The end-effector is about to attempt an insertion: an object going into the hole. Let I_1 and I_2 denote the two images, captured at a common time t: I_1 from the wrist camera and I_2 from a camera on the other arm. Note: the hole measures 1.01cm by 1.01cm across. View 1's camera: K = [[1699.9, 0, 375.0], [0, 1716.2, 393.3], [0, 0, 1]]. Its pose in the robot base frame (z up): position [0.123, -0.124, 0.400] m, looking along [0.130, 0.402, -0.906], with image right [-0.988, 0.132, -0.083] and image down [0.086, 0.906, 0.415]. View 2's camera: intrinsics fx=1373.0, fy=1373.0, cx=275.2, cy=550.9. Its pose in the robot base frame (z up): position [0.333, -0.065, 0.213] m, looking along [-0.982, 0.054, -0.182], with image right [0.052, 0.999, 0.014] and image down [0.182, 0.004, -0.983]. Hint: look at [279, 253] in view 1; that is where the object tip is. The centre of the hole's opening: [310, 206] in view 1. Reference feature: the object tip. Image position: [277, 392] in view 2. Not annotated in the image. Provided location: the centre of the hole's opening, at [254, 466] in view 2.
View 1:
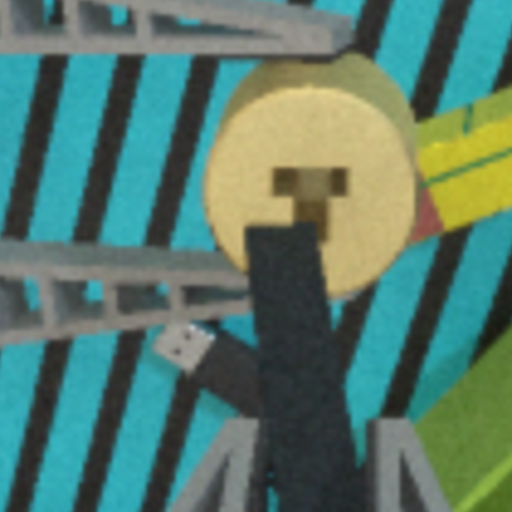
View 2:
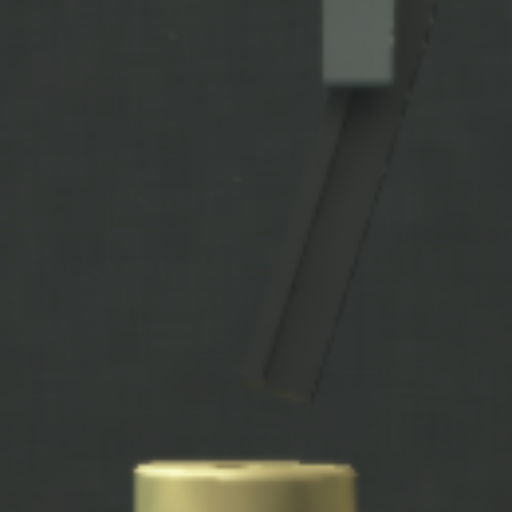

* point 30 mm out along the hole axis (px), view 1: [299, 289]
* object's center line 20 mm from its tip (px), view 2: [325, 240]
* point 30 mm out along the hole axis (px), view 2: [257, 228]
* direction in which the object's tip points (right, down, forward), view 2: [-0.30, 0.95, -0.01]
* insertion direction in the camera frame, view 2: [-0.01, 0.99, 0.10]
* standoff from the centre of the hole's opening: 9.4 mm
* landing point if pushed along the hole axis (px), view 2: [276, 468]
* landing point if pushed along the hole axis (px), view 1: [284, 228]

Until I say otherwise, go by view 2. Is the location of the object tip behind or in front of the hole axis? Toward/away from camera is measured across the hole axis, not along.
in front

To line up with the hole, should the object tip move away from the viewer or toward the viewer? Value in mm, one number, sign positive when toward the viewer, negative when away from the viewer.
-3.7

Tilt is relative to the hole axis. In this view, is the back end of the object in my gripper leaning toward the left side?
No

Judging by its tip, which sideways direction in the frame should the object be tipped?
Right

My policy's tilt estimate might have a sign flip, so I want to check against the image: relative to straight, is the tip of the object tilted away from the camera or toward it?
The tip is tilted toward the camera.

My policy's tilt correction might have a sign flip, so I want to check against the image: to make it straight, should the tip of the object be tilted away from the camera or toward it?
The tip should be tilted away from the camera.
